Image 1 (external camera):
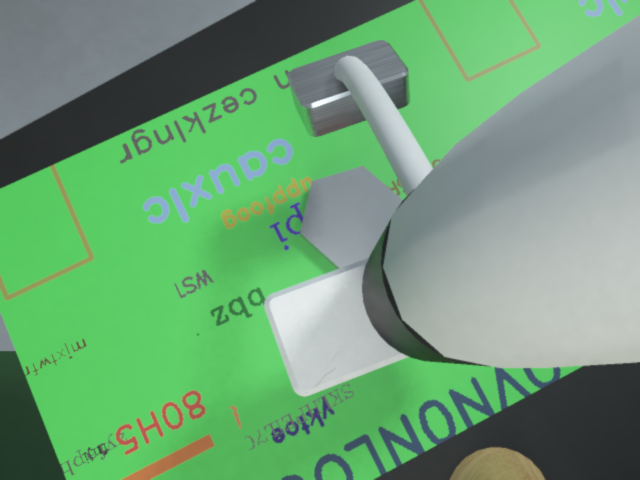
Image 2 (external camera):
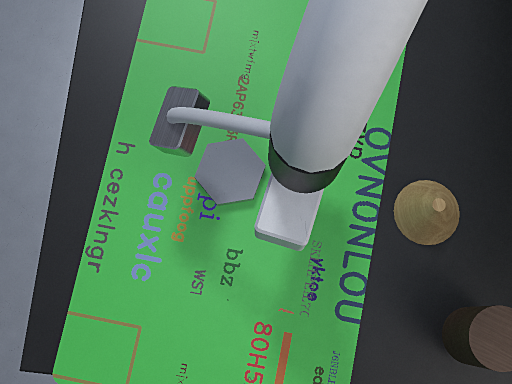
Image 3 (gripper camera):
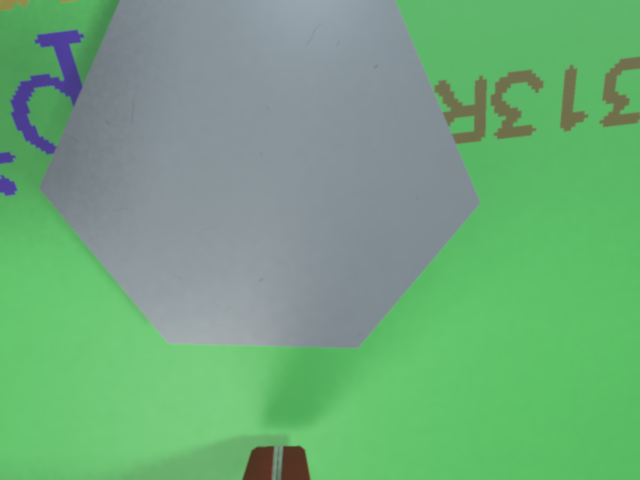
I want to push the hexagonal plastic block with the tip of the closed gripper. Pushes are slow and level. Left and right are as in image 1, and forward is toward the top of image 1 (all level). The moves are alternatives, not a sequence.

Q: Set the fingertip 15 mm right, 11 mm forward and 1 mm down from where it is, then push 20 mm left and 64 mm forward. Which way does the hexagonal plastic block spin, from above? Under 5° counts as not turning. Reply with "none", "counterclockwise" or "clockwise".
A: counterclockwise

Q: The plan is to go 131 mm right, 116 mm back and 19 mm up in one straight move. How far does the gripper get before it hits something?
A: All the way

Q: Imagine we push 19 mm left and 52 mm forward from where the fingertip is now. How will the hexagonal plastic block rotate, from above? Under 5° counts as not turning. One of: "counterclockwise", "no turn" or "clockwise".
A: no turn

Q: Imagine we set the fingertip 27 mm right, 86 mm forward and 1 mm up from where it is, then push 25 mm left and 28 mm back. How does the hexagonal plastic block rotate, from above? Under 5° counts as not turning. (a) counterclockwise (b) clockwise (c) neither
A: b

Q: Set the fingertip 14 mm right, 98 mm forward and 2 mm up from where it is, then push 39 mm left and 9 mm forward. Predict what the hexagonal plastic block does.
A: It slides, and turns counterclockwise by about 20° (seen from above).

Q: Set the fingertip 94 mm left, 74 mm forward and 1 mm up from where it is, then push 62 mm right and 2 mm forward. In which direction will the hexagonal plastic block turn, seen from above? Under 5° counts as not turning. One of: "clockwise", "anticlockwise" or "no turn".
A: clockwise

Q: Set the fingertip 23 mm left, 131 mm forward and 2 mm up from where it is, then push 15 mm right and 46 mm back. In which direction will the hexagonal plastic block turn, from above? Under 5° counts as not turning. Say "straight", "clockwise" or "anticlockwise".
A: clockwise

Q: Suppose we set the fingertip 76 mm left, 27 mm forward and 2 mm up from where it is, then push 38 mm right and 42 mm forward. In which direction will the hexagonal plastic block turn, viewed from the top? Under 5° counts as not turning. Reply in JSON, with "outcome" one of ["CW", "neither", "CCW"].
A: {"outcome": "CW"}

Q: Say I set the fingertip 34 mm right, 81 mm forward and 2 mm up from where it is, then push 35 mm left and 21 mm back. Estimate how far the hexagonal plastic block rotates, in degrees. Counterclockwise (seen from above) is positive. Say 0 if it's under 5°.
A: -16

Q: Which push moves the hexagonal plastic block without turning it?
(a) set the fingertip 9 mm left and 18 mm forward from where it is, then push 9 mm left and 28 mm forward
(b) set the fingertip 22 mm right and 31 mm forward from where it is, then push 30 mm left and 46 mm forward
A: (a)

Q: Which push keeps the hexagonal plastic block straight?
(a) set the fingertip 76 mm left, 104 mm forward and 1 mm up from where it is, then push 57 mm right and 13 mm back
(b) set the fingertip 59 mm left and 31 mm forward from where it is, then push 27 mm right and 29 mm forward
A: (b)
